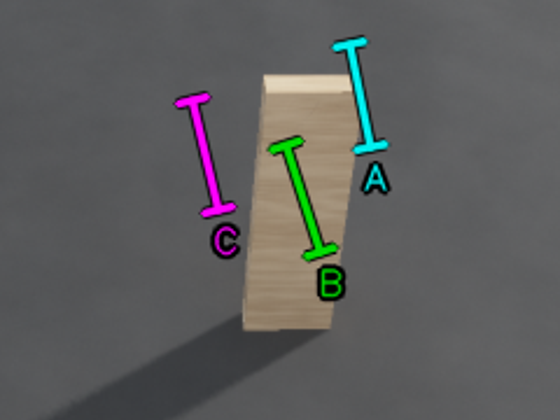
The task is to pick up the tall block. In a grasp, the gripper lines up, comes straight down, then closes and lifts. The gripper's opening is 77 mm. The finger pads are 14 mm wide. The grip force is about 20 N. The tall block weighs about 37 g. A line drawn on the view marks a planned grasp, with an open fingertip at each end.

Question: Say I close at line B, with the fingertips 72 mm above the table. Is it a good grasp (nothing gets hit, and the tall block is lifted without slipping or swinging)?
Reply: Yes.
